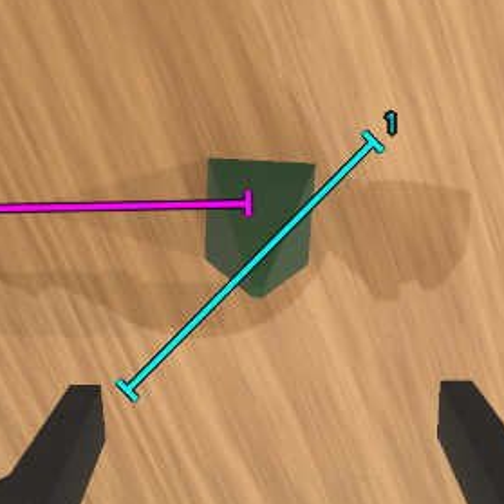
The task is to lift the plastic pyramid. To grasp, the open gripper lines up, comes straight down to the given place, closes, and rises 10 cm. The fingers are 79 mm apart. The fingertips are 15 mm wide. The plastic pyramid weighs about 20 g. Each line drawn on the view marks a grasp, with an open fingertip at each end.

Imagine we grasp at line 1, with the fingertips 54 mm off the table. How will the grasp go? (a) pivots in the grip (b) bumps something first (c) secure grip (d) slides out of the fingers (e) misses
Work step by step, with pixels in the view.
Open fingertips: (127, 390) and (373, 141)
Way in: clear.
The fingers overlap it by 3 mm from their tips.
Width at the pads: 5 mm
Once gripped, the pads press on it about 20° from head-on.
Weight: about 20 g
Center of mass: (258, 228), 0 mm horizontally from the middle of where it's gripped
The pads can hold that.
Answer: c
